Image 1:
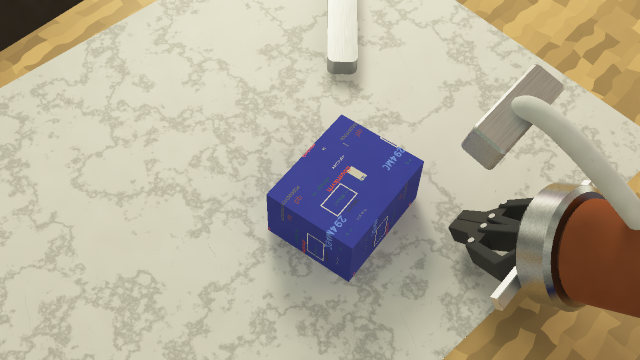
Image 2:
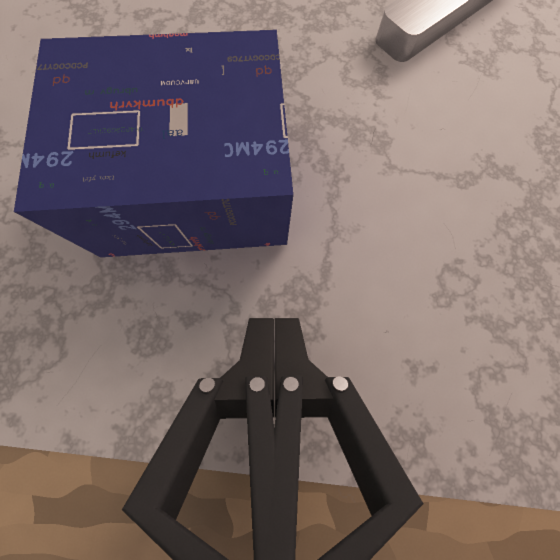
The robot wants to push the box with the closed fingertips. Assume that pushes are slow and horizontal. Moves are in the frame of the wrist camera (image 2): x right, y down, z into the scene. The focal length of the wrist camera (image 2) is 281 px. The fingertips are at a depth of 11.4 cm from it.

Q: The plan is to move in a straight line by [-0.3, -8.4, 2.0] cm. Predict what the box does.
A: It slides, and turns counterclockwise by about 40° (seen from above).
